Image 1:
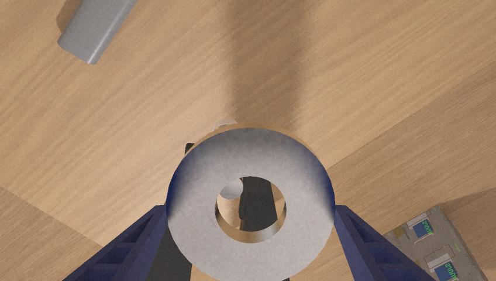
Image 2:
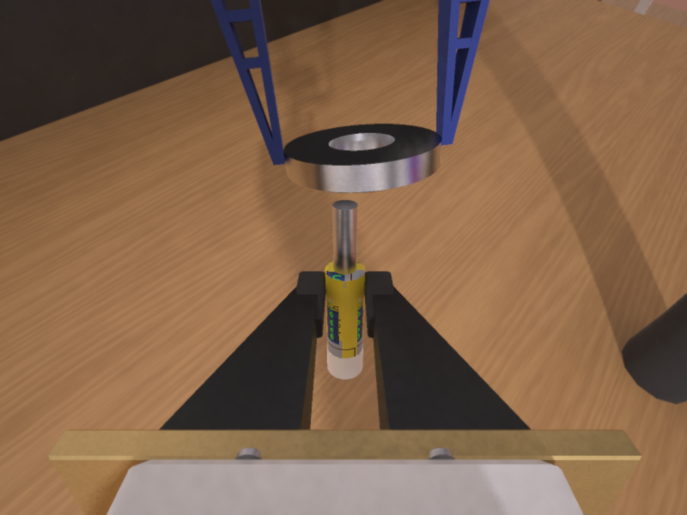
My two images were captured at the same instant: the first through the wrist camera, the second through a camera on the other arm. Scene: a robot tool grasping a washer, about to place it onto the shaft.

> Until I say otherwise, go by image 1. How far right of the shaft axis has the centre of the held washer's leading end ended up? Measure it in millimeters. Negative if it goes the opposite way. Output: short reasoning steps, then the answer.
Leading end at [250, 200], shaft at [230, 187]
Gap along the axis ≈ 11.8 mm
Pushed straight on, it lands at [248, 185]
Its miss has a component of 17.9 px right
Scale that way ≈ 3.34 px/mm
Offset = 17.9 / 3.34 = 5.4 mm
Answer: 5.4

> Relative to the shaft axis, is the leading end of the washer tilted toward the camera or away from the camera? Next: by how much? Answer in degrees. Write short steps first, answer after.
If it were straight, the washer would be seen about 23° from end-on
It's seen about 22° from end-on
Its back end leans 23 - 22 = 1° toward the camera, so its leading end points away from the camera
Answer: away, 1 deg

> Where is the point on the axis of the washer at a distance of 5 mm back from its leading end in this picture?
[250, 207]

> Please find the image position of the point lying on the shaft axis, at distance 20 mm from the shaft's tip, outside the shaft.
[232, 215]

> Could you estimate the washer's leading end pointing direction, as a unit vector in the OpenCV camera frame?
[0.00, -0.24, 0.97]

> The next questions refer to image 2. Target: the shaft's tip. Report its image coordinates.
[345, 204]

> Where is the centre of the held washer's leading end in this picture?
[362, 165]

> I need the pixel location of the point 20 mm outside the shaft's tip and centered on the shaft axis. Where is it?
[345, 137]

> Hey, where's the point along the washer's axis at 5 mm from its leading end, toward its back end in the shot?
[361, 148]

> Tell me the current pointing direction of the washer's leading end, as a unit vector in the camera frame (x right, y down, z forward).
[0.08, 0.87, 0.49]

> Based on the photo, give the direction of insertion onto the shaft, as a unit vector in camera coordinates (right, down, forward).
[0.00, 0.86, 0.50]

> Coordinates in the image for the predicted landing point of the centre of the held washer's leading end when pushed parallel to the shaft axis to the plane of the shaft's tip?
[362, 203]
